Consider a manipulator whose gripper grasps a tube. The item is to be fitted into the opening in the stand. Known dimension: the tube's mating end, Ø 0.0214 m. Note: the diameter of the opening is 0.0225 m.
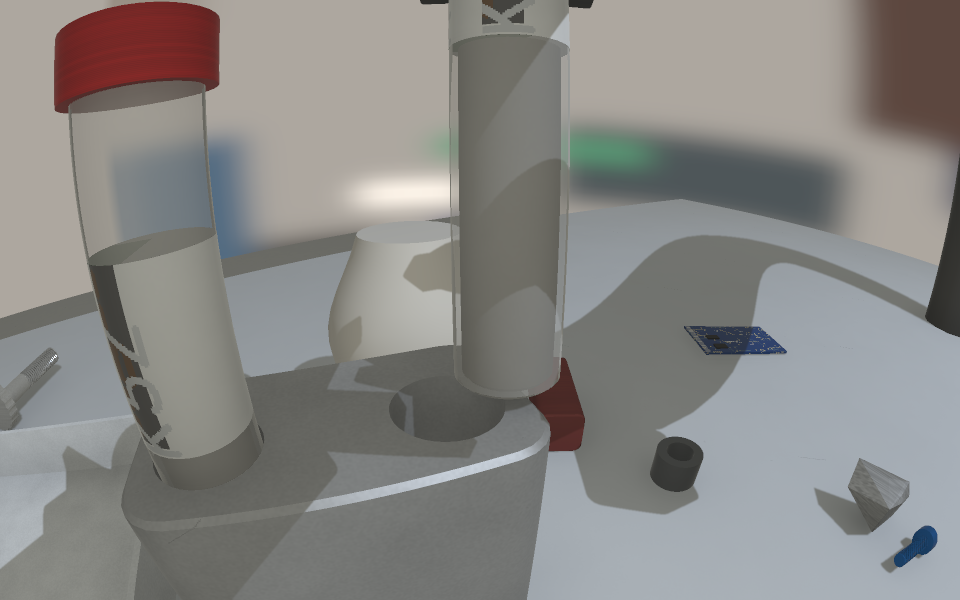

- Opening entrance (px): (447, 405)
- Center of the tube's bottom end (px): (507, 375)
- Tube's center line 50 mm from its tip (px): (509, 116)
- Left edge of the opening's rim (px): (389, 403)
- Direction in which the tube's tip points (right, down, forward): [0.01, 0.95, 0.31]
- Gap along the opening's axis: 2.9 mm
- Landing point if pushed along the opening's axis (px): (506, 387)
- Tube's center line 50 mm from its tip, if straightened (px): (514, 115)
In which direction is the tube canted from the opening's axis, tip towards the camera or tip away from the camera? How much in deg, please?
Towards, 4°
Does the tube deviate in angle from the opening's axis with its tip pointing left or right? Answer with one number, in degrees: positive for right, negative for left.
1
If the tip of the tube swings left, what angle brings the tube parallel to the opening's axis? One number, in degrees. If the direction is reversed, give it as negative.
1
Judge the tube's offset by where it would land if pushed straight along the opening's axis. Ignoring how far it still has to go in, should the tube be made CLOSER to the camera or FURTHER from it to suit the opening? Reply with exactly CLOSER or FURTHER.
CLOSER
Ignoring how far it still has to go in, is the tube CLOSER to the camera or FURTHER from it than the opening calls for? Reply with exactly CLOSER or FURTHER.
FURTHER
